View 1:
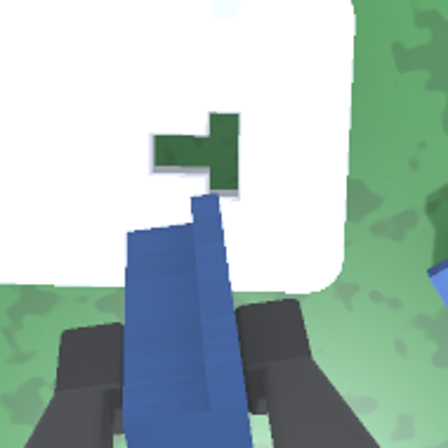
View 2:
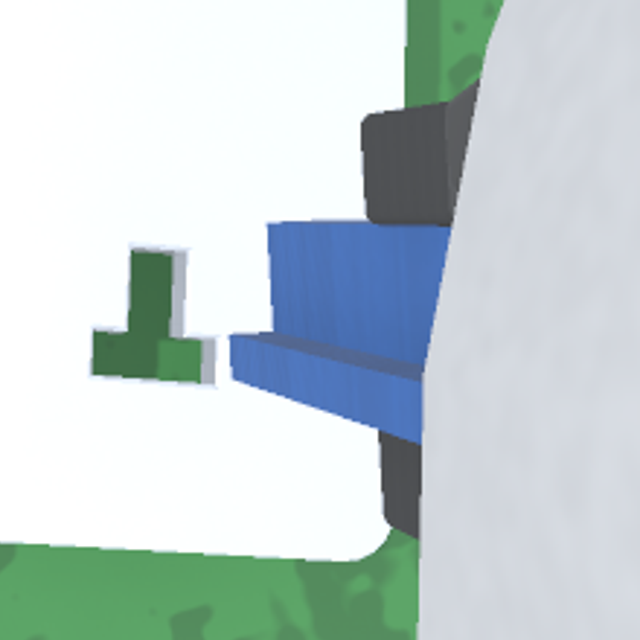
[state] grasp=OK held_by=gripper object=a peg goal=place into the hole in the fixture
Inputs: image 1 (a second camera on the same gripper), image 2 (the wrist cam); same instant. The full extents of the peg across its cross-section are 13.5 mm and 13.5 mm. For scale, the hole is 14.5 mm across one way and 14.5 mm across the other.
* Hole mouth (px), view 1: (195, 155)
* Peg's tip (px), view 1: (176, 242)
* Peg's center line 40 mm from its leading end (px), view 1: (186, 403)
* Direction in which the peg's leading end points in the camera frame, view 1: [-0.06, -0.45, 0.89]
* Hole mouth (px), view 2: (158, 314)
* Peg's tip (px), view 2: (301, 297)
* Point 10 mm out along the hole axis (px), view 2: (194, 310)
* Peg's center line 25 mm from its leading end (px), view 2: (427, 317)
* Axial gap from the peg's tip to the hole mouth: 37.3 mm
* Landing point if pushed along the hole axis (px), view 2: (144, 313)
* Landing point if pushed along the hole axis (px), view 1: (195, 165)

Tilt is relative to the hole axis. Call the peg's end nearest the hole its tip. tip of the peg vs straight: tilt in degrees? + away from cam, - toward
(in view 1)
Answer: -5°

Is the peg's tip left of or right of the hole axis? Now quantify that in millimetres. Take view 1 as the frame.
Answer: Right, 0.4 mm

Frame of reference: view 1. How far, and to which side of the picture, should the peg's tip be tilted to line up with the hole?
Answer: 7° to the right

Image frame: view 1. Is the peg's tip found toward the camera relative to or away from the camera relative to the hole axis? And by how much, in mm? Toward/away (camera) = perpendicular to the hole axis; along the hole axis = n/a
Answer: Away, 1.6 mm

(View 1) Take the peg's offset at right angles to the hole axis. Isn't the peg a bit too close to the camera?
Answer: No

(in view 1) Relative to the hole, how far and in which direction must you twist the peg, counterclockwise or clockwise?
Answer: Twist it 8° clockwise.
